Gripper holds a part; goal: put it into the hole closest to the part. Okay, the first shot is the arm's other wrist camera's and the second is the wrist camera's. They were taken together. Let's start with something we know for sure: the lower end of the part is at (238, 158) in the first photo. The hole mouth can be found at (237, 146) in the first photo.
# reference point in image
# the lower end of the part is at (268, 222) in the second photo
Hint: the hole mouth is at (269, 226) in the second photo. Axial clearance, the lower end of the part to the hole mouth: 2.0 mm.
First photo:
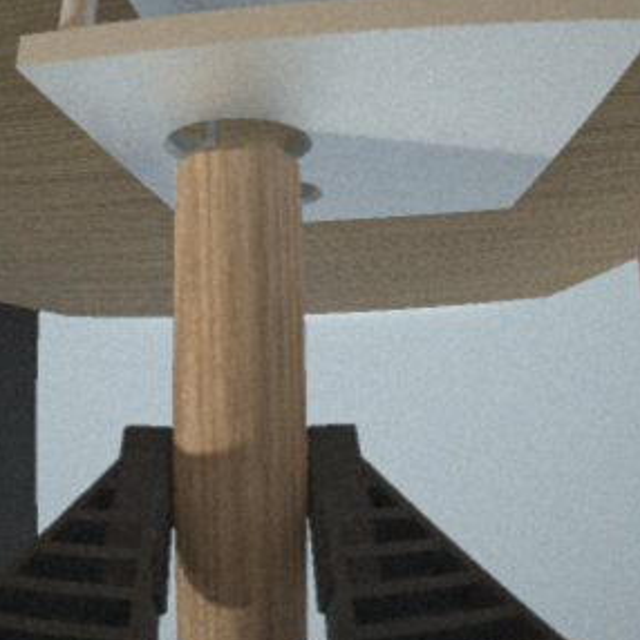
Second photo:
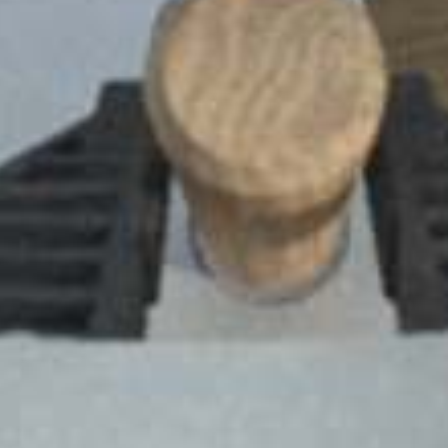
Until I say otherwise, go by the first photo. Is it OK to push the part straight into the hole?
Yes. It's lined up and straight, so guide it straight in.
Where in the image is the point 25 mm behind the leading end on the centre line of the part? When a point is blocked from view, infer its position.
(238, 306)
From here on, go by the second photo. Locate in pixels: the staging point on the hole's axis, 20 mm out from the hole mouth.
(268, 205)
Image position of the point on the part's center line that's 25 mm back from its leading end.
(268, 193)
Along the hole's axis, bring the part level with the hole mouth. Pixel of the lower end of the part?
(268, 224)
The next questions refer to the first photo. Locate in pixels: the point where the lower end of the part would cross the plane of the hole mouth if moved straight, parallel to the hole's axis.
(238, 147)
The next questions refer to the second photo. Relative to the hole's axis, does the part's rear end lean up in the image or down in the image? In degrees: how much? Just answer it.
0°
